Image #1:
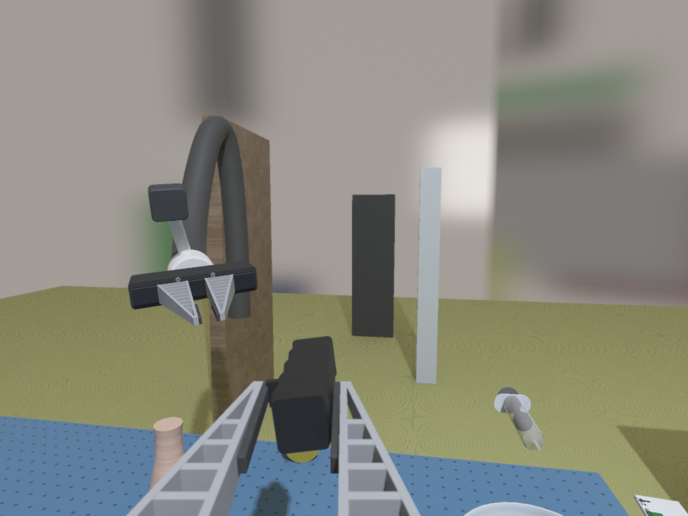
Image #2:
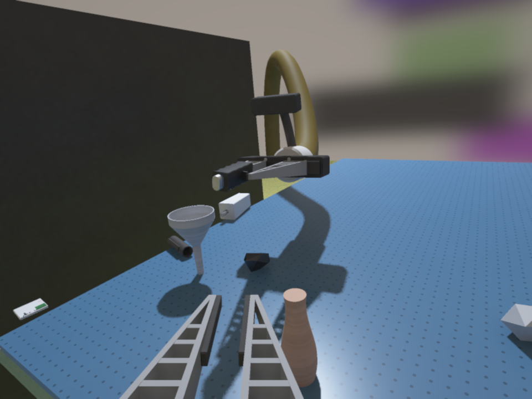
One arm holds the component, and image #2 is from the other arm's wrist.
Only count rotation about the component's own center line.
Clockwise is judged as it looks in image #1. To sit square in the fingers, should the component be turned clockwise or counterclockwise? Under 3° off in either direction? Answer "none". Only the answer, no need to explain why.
Clockwise
